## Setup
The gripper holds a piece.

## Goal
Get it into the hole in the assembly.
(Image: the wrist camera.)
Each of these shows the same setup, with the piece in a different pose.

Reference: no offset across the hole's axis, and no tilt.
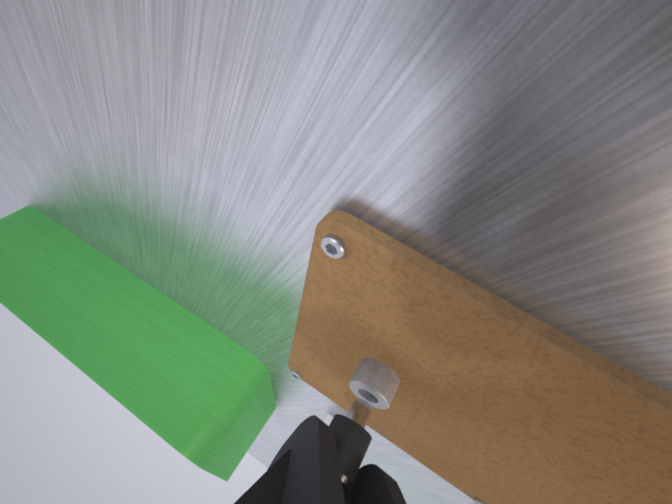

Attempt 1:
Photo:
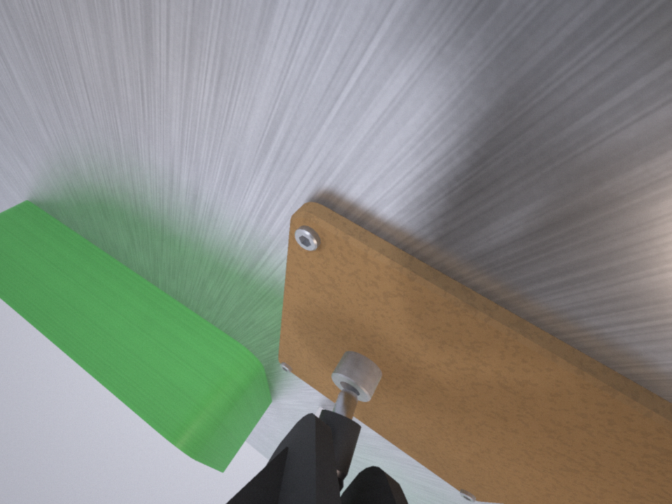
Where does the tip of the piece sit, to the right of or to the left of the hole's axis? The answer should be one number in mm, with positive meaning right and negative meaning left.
1
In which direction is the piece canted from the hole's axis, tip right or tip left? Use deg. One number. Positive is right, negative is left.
-10

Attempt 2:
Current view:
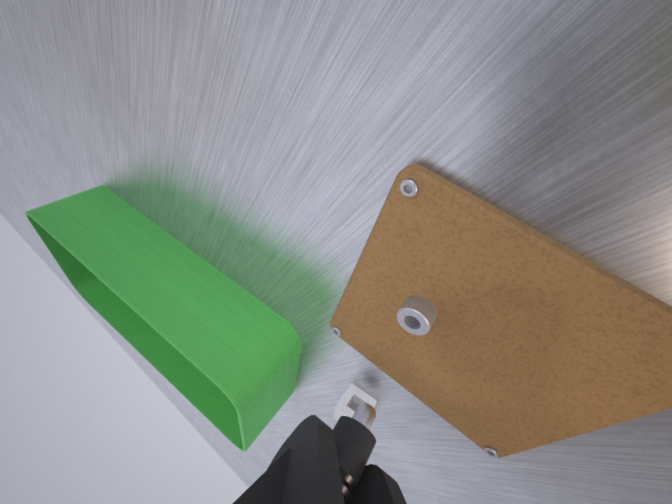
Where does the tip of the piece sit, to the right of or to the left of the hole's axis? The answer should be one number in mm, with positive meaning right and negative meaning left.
2
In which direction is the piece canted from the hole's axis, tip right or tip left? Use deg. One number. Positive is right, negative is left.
-3

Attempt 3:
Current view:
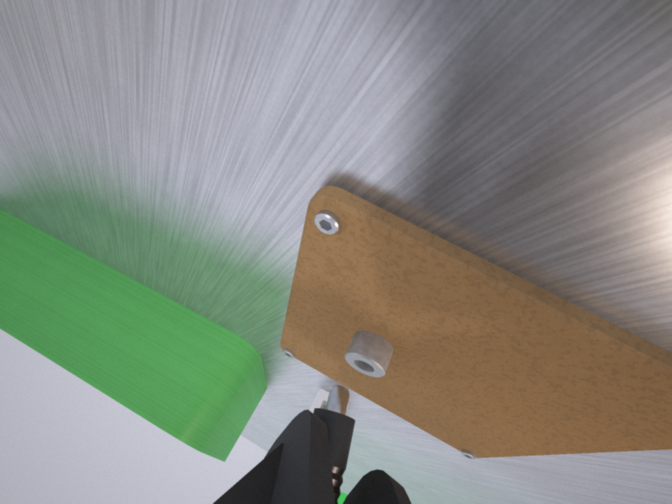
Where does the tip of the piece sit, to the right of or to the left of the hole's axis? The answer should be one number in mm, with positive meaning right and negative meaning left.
-4
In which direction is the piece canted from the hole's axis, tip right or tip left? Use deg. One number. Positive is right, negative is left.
-11

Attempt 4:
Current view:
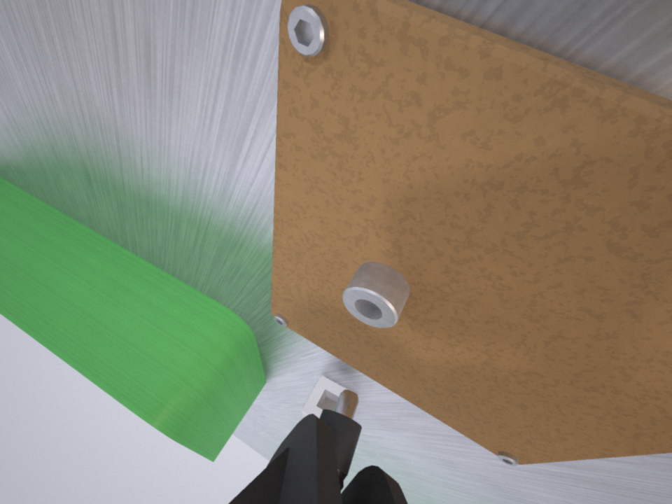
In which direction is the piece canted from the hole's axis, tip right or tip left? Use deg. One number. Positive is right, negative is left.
-7

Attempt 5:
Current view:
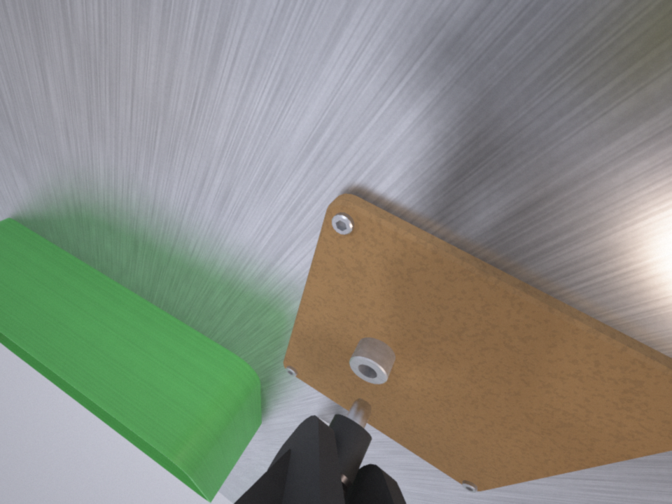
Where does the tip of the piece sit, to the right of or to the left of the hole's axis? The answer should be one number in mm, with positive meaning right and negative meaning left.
3
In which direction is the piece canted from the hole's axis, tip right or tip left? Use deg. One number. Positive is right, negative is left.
3

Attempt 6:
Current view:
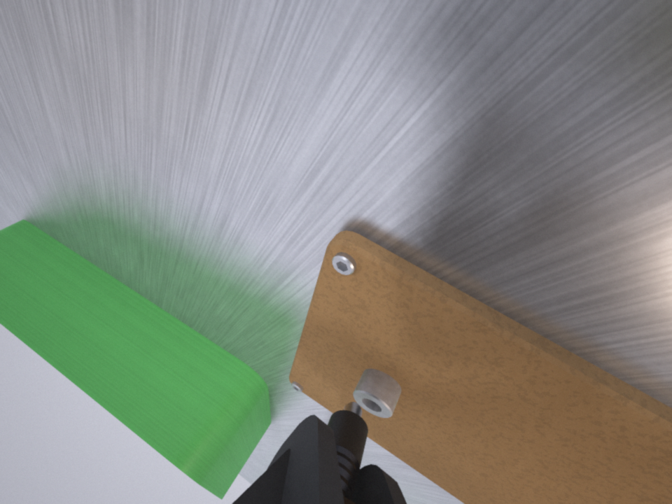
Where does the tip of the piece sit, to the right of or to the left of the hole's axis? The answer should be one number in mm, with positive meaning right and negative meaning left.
-4
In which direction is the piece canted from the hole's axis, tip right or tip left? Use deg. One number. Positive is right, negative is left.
-7

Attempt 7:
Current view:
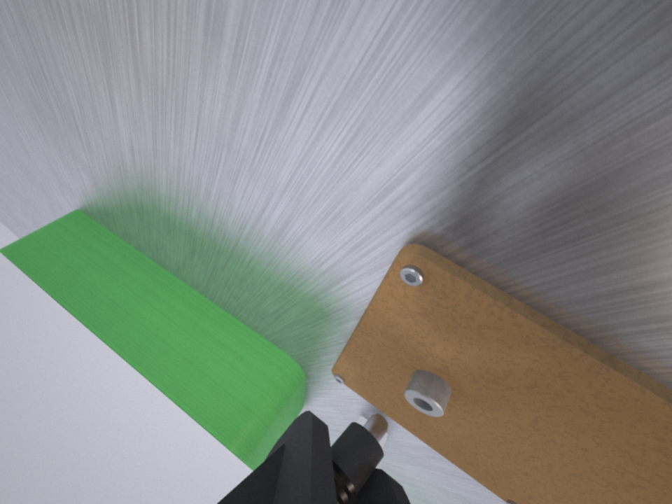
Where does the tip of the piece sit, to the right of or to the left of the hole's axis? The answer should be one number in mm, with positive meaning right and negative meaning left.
-8
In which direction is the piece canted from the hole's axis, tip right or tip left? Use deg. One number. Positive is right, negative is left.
11
